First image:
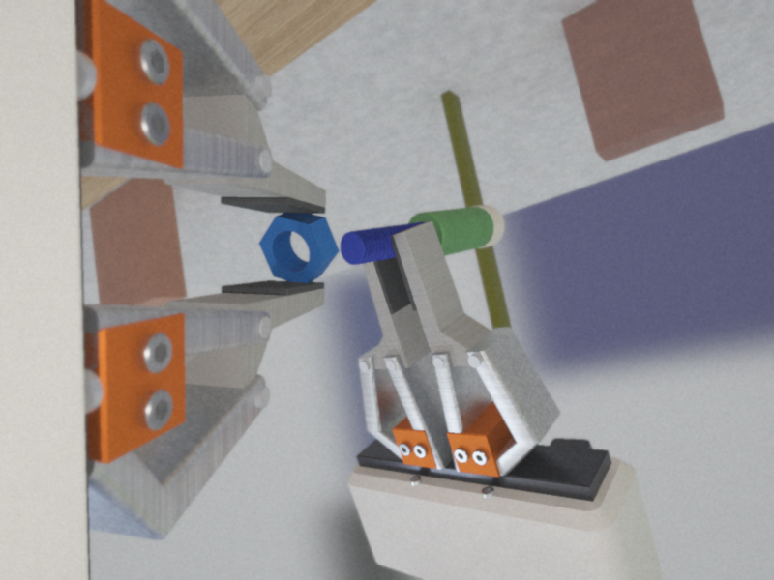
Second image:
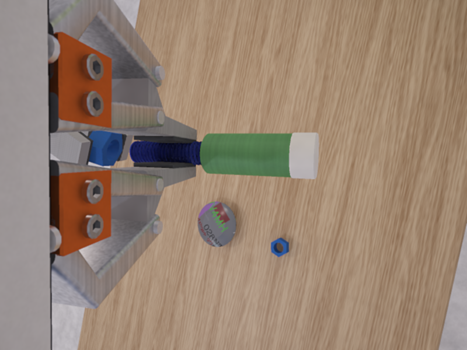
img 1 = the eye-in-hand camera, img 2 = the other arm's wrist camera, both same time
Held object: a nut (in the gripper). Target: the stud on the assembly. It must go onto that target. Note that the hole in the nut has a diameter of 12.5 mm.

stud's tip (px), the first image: (351, 248)
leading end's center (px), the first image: (308, 242)
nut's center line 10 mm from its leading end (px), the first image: (291, 251)
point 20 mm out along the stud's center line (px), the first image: (306, 256)
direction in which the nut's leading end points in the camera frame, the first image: [0.37, -0.34, 0.87]
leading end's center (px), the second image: (113, 150)
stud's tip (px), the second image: (136, 151)
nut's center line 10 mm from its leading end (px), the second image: (97, 144)
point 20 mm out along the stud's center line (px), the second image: (106, 151)
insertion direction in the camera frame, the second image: [0.94, 0.04, -0.33]
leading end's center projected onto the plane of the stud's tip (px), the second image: (140, 150)
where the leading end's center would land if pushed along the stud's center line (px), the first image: (350, 236)
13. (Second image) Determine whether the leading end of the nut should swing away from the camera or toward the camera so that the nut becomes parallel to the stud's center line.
toward
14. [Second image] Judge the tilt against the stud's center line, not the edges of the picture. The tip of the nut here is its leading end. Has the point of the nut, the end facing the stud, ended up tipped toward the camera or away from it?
Away from it
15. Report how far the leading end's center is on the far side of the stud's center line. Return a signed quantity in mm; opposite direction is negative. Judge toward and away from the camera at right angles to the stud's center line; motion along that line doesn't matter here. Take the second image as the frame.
+3.9
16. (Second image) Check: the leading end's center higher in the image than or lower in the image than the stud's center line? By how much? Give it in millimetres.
0.8 mm higher
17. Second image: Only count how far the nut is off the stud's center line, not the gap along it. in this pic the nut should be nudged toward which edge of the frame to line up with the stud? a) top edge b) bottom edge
b
